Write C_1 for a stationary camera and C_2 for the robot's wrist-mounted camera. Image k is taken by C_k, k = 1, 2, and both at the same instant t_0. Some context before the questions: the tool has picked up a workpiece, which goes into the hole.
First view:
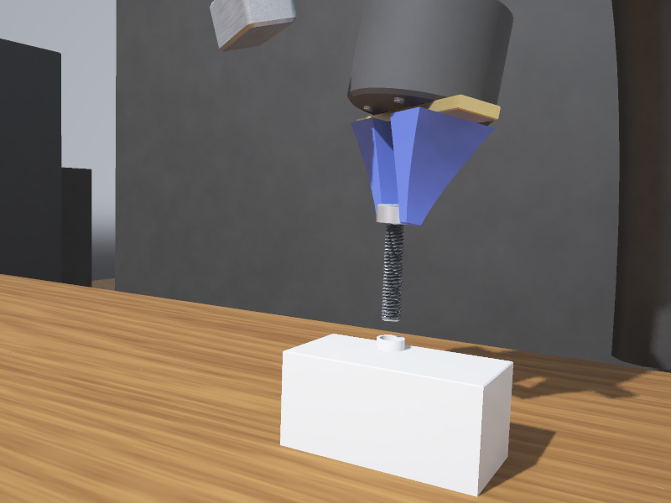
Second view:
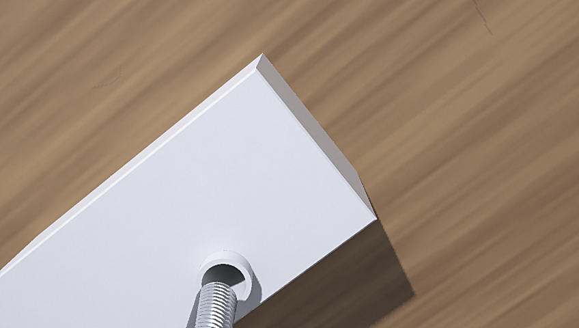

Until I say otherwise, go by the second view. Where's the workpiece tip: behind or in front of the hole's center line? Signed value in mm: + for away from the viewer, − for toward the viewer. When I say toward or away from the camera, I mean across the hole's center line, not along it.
-0.4
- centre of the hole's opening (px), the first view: (390, 338)
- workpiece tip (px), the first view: (391, 319)
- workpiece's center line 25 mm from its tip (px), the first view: (393, 269)
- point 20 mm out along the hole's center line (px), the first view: (392, 298)
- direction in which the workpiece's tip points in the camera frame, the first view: [-0.03, 0.99, 0.10]
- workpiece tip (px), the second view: (216, 300)
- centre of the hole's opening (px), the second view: (223, 284)
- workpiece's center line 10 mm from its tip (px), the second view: (211, 321)
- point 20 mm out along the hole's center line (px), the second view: (214, 325)
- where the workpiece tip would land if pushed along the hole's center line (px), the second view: (221, 282)
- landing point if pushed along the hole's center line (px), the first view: (390, 338)
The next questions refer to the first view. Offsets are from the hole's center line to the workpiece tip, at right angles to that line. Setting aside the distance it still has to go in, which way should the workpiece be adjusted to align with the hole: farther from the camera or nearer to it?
Farther
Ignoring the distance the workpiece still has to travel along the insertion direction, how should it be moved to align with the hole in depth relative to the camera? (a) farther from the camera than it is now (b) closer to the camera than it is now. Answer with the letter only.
a
